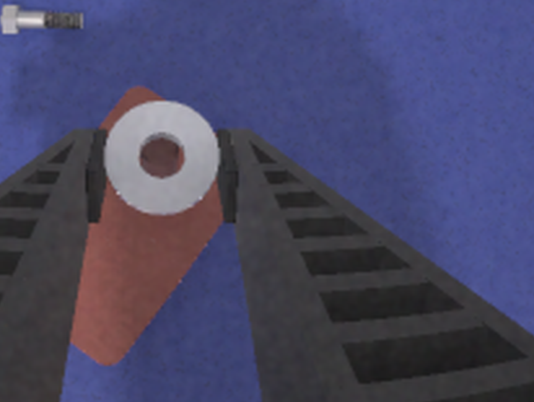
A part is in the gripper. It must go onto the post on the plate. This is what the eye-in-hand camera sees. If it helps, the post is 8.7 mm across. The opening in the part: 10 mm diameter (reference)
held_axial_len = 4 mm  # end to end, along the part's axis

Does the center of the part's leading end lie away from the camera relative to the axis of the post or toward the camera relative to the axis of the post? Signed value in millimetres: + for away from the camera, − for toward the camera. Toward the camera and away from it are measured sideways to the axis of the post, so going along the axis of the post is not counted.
-3.3
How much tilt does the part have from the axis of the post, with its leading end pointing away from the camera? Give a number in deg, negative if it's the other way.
+2
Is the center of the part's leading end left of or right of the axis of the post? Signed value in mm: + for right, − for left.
+0.5
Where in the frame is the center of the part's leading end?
[161, 160]
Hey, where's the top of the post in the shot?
[159, 146]
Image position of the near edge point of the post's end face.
[159, 162]
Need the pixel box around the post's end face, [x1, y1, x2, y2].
[143, 130, 175, 162]
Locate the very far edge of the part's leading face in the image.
[161, 107]
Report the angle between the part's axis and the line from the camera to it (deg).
14 deg
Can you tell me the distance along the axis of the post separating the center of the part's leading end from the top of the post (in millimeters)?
0.5 mm
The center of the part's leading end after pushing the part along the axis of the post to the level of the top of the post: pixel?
[161, 160]
